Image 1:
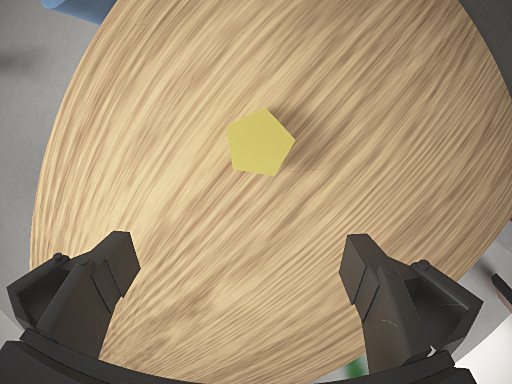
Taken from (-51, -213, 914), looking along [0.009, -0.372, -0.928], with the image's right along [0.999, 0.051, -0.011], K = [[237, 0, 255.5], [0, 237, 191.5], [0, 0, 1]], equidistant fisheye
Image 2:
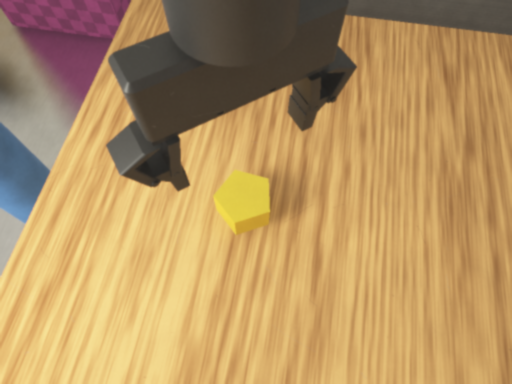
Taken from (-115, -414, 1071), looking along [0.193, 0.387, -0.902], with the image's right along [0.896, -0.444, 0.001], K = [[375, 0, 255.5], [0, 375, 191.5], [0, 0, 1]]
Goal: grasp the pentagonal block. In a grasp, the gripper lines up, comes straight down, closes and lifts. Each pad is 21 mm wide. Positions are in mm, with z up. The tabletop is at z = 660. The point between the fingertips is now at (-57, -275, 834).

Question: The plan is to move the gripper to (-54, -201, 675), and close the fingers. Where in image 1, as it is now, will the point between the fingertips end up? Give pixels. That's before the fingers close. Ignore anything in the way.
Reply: (255, 89)

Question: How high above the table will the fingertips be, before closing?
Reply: 15 mm

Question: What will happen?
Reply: The fingers miss it, and close on air.

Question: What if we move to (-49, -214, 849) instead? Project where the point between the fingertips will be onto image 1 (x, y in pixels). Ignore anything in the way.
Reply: (266, 105)

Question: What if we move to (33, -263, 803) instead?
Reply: (395, 207)
